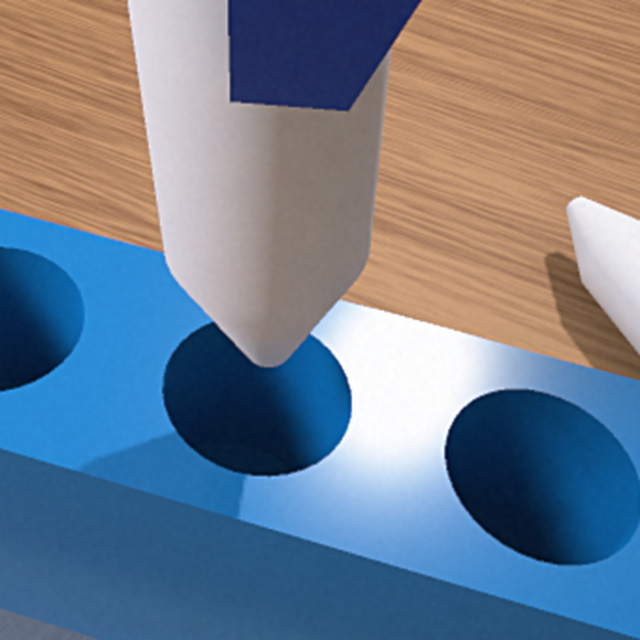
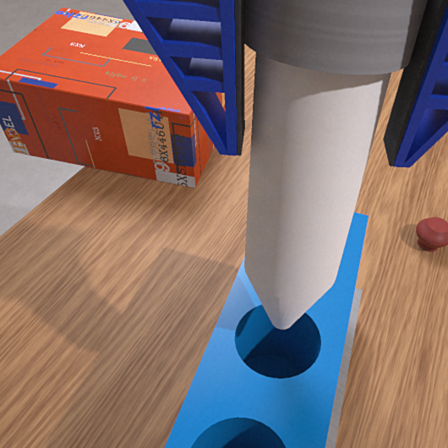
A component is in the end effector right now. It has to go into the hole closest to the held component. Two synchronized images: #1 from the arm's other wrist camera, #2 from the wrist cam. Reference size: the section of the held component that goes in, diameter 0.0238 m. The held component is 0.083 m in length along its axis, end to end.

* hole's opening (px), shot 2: (278, 338)
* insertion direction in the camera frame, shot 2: [-0.10, 0.58, 0.81]
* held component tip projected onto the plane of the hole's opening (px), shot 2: (278, 338)
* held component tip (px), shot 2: (281, 321)
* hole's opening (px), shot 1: (258, 390)
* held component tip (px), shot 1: (268, 348)
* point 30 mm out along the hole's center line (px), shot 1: (292, 246)
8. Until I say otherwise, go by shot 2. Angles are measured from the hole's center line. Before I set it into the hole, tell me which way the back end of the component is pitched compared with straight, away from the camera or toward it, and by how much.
Away from the camera by 9°
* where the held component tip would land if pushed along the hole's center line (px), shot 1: (258, 390)
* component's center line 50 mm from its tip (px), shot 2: (307, 162)
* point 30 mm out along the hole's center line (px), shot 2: (289, 279)
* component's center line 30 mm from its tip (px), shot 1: (265, 182)
